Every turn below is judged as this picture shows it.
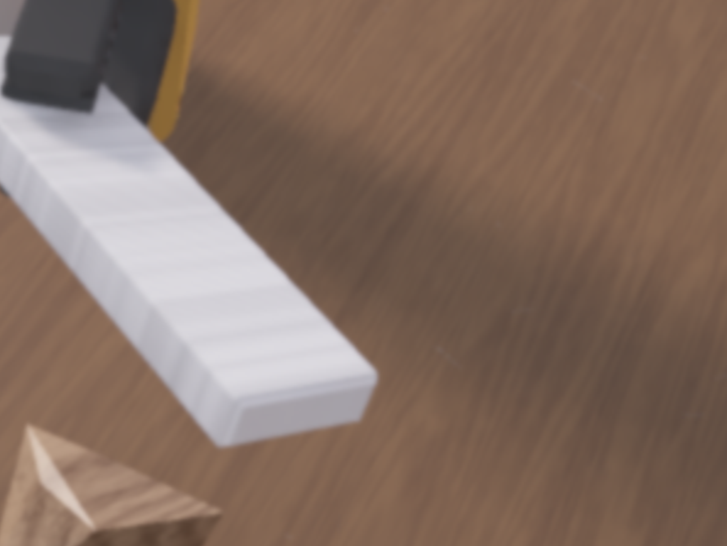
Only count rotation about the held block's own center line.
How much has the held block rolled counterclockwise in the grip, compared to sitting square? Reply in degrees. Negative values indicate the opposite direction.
-12.3

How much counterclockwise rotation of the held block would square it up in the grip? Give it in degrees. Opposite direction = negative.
+12.3
